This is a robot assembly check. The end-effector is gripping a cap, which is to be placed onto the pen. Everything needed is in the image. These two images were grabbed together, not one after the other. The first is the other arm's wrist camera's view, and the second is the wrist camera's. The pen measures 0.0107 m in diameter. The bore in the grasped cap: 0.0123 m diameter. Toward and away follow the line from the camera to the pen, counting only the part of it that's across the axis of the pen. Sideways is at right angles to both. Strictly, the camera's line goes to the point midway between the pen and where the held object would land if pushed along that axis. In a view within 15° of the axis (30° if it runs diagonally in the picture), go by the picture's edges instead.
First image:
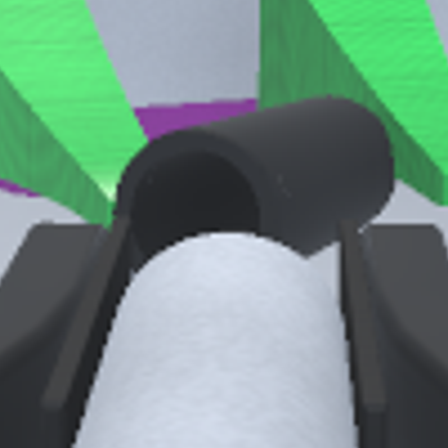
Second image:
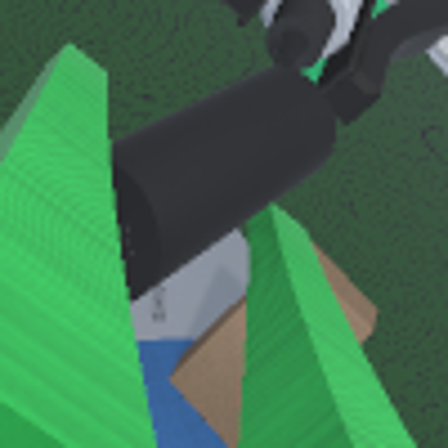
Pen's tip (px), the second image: (284, 62)
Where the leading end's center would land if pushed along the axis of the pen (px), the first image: (185, 261)
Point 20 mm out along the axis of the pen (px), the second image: (256, 118)
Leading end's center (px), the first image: (194, 218)

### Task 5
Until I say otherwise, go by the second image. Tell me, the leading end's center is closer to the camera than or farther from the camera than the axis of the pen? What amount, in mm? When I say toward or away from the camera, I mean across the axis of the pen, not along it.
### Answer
Farther, 1.5 mm
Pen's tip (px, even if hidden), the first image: (237, 262)
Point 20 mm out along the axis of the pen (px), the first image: (243, 201)
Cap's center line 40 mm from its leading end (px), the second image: (124, 216)
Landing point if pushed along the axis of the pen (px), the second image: (303, 81)

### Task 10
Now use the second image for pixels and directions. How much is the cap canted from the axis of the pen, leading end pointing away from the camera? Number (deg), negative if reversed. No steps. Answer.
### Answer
0

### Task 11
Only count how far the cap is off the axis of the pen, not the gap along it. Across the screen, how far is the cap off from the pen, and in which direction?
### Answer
3.9 mm to the right

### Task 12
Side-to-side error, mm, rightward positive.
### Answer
3.9 mm
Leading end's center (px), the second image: (286, 120)

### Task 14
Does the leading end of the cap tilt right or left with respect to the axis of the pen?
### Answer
Right

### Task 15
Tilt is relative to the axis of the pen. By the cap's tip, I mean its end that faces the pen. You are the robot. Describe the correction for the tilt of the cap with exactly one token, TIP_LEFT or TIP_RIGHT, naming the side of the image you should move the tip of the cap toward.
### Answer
TIP_LEFT
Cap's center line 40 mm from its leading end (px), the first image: (318, 169)
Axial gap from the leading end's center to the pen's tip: 13.7 mm
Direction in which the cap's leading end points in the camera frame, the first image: [-0.29, 0.01, -0.96]

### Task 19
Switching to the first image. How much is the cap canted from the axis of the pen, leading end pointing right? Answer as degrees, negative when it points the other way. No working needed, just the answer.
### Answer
-18

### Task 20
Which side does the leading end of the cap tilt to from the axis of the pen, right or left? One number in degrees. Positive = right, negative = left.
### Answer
-18
